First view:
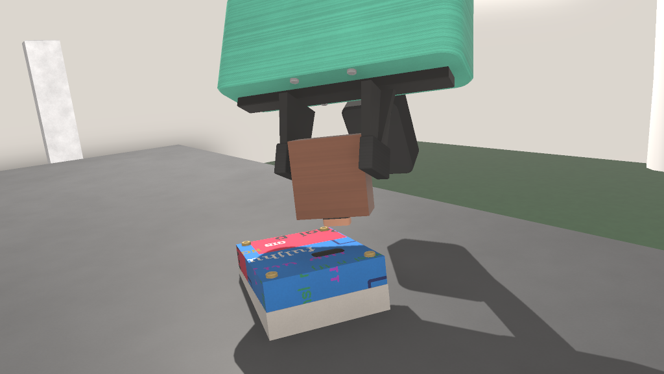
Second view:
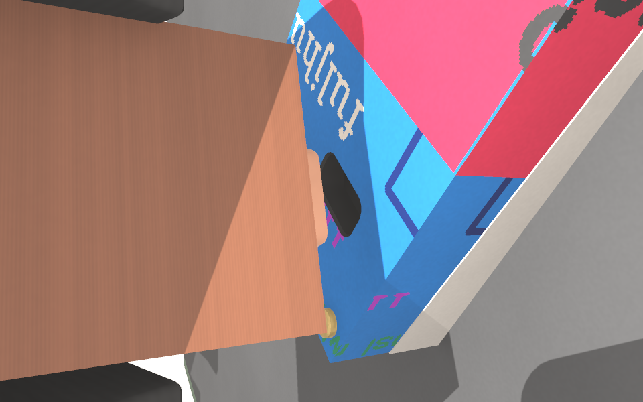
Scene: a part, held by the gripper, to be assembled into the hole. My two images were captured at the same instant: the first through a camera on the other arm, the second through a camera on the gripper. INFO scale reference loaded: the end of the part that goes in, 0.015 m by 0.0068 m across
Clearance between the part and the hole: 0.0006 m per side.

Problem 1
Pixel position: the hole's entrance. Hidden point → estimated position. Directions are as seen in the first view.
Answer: x=327, y=252

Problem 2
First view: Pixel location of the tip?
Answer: x=337, y=224

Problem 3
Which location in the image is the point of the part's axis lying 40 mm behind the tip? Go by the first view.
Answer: x=329, y=151

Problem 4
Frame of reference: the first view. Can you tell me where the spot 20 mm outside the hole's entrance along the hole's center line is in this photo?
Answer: x=323, y=215

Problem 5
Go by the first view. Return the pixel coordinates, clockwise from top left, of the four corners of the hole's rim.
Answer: x=310, y=253, x=339, y=247, x=345, y=251, x=315, y=257

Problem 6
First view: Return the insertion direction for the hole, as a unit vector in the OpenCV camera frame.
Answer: [0.11, 0.98, 0.14]

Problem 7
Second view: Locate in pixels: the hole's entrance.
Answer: x=337, y=193

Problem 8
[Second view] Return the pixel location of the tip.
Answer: x=313, y=199

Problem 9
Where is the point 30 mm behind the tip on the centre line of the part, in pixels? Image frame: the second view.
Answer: x=102, y=198

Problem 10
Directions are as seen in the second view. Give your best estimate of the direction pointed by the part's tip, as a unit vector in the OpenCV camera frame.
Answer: [0.87, 0.01, 0.50]

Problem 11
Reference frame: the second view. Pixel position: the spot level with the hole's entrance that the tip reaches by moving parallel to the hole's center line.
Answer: x=376, y=199

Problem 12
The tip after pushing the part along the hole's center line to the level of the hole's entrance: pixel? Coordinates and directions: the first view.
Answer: x=339, y=245

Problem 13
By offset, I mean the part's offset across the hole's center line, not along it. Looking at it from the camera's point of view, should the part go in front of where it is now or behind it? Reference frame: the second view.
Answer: behind

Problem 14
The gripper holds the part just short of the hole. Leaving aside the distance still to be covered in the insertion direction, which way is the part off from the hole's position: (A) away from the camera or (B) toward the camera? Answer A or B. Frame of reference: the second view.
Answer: B

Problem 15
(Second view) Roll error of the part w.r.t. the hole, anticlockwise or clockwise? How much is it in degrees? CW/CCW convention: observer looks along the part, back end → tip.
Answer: Clockwise, 33 deg

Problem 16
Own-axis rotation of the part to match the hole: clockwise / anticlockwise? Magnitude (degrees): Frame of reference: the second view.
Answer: Anticlockwise, 33 deg

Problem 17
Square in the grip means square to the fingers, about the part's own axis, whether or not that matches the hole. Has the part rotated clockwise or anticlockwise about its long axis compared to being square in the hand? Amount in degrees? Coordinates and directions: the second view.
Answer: Anticlockwise, 14 deg

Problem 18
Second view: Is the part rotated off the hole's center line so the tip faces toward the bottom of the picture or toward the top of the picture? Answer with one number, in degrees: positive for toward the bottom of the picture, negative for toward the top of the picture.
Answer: 0
